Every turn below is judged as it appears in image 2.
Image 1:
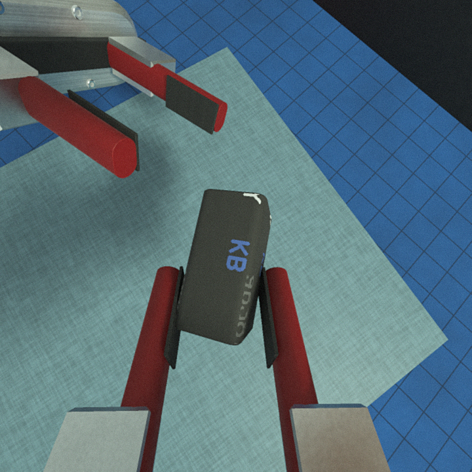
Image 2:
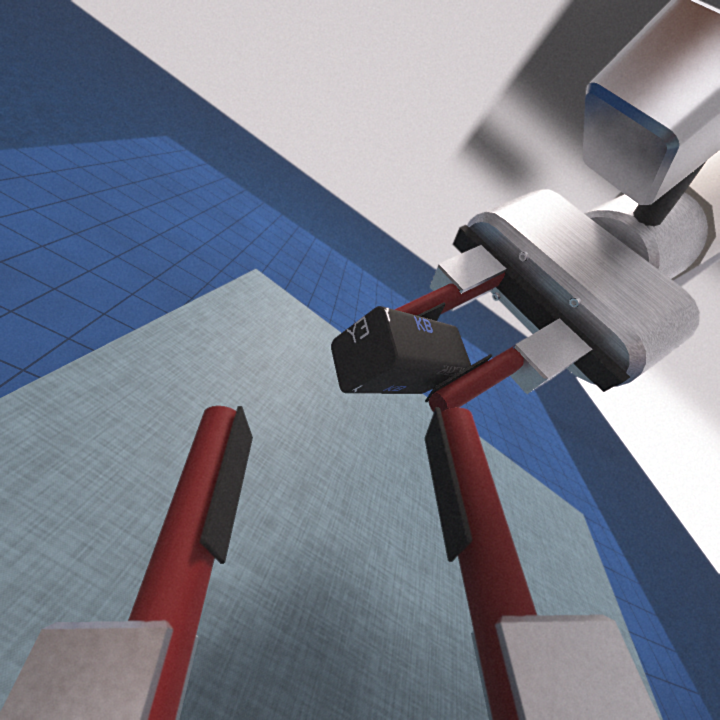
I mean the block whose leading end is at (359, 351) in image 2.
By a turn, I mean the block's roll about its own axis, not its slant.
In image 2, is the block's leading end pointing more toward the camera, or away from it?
toward
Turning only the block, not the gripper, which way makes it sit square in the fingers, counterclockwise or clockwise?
counterclockwise
